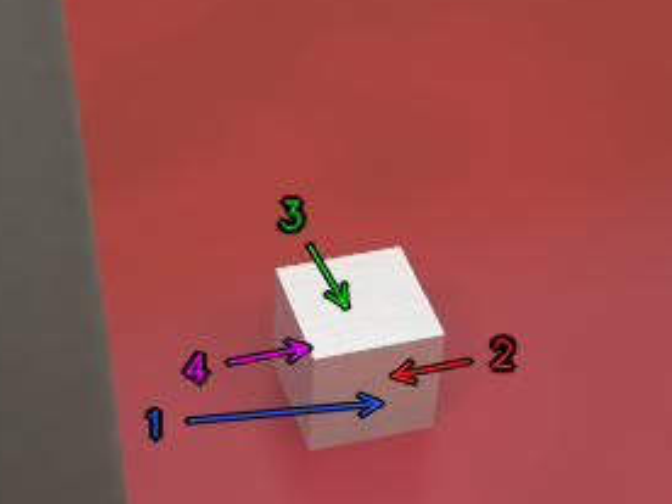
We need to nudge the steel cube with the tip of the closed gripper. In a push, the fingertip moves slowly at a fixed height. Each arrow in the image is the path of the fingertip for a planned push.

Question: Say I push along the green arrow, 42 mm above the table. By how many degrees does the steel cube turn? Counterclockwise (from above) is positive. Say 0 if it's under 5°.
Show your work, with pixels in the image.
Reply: The push goes from (309, 245) to (345, 306).
In the image, it goes mostly down.
The center of mass is at (354, 348). Projected to the push's height, it's at (356, 323).
The push's line passes through the center of mass.
Pushing down, through the center of mass, slides it with almost no turn.
Answer: 0
